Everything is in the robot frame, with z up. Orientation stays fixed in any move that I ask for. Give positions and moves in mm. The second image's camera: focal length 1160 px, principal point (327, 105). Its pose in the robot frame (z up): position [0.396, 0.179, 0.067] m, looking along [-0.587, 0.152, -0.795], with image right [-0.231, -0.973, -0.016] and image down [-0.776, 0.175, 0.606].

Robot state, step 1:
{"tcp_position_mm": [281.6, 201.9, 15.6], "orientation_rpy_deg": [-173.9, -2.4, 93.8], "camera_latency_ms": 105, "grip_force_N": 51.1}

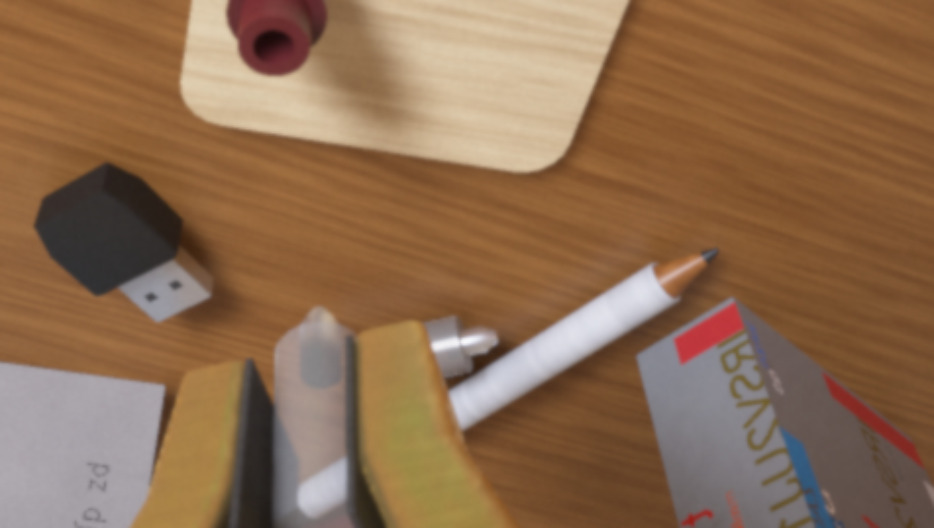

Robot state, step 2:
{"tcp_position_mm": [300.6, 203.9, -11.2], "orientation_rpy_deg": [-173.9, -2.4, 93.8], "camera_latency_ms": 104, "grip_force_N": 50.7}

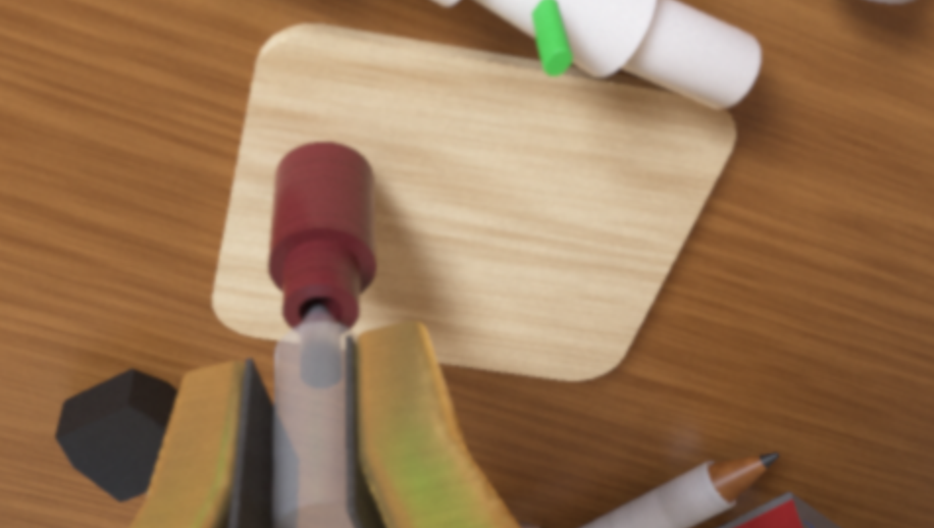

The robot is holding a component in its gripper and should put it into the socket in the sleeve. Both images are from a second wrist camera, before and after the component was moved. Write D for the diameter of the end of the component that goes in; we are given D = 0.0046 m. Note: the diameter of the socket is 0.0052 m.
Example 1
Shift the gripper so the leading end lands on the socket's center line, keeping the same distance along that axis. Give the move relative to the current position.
[-0.1, -0.1, 0.0]
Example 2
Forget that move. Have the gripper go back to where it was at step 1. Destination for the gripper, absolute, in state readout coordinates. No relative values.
[281.6, 201.9, 15.6]
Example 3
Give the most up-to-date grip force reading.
50.7 N
